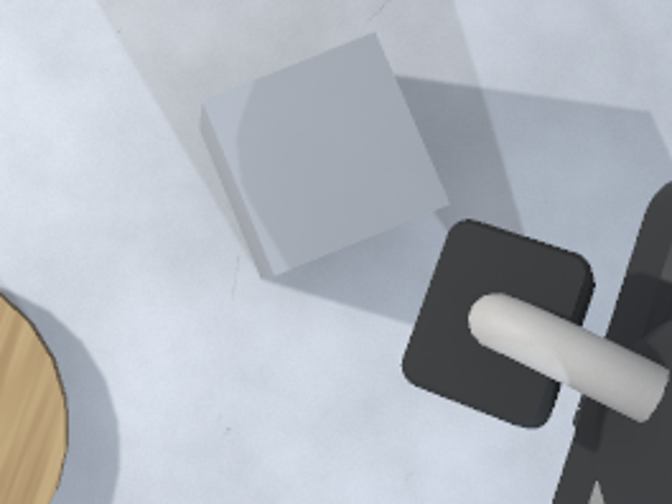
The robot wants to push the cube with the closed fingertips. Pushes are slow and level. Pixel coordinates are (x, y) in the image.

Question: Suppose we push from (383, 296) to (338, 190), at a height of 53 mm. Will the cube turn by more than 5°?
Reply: No.
